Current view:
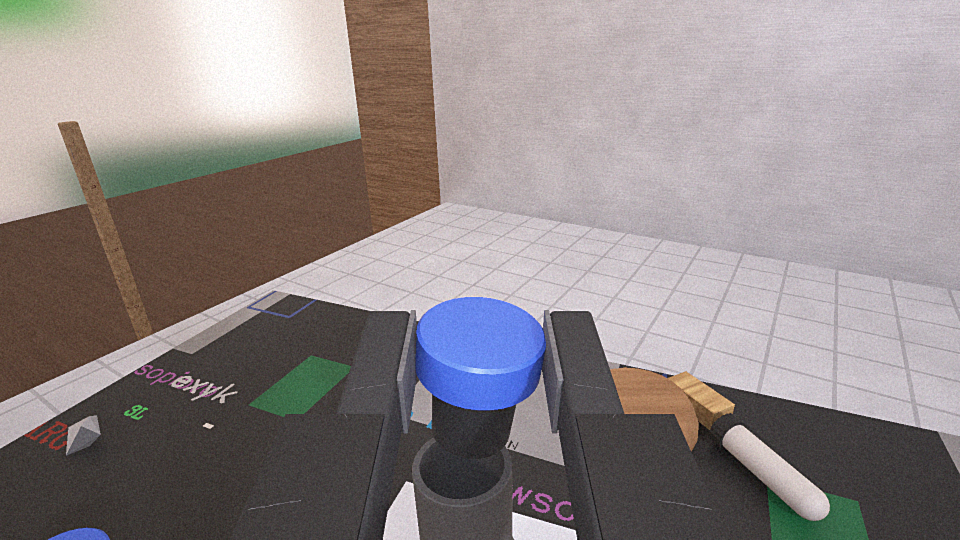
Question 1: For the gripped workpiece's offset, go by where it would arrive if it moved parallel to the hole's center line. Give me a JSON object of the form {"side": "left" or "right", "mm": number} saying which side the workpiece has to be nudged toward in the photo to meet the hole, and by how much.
{"side": "left", "mm": 3.8}
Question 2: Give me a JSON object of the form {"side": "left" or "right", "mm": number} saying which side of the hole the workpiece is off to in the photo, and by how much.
{"side": "right", "mm": 3.8}
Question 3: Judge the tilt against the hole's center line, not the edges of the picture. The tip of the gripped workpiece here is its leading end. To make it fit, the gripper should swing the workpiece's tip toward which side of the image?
Right
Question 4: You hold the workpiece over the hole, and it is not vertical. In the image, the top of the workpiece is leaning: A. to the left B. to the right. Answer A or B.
B
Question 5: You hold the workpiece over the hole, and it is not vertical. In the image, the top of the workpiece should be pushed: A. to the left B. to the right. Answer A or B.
A
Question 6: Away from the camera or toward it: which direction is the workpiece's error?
Away from the camera.
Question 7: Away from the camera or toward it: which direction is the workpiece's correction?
Toward the camera.
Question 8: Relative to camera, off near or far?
Far
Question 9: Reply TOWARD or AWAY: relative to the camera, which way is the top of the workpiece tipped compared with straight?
TOWARD
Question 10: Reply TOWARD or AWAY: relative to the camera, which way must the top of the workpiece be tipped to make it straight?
AWAY
